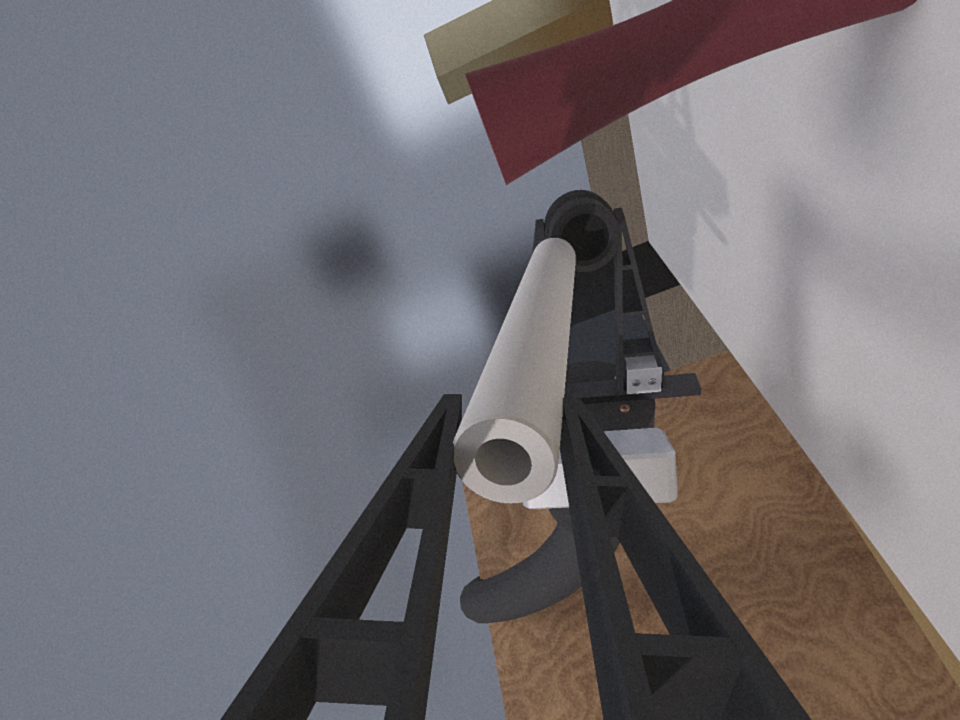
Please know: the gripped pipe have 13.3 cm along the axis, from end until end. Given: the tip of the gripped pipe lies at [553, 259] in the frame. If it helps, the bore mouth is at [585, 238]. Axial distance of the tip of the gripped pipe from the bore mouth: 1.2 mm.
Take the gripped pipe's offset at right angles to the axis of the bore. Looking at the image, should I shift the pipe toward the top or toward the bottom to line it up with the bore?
Shift it toward the top of the image.
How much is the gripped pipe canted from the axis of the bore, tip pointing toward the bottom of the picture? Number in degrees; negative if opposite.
+1
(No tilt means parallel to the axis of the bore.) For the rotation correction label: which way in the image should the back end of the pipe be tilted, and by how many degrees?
Right, 7°
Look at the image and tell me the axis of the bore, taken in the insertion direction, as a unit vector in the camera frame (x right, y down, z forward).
[0.07, -0.43, 0.90]
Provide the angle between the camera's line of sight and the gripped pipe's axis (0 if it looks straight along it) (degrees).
14 deg
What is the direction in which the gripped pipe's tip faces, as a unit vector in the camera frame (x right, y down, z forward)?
[0.19, -0.42, 0.89]
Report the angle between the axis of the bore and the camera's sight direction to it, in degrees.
14 deg
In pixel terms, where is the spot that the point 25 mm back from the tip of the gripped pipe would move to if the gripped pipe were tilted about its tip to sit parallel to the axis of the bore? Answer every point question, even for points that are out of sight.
[558, 277]
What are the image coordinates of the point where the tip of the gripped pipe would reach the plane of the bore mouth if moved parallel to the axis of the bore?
[553, 258]
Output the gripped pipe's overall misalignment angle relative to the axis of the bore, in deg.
7 deg
